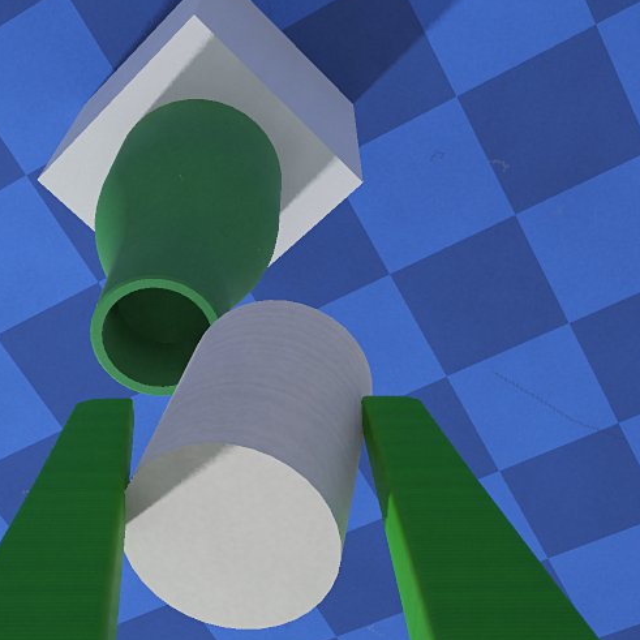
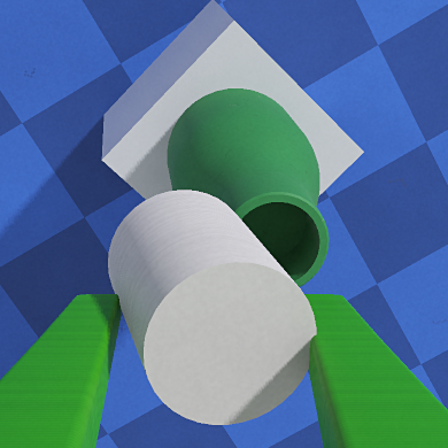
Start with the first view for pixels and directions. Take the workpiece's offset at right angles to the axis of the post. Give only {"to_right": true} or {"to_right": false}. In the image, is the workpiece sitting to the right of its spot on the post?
{"to_right": true}
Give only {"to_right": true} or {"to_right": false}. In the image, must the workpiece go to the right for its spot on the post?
{"to_right": false}
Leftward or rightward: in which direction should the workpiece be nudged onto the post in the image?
Leftward
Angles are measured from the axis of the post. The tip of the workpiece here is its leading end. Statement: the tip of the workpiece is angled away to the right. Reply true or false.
true
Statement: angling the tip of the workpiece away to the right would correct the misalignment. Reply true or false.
false
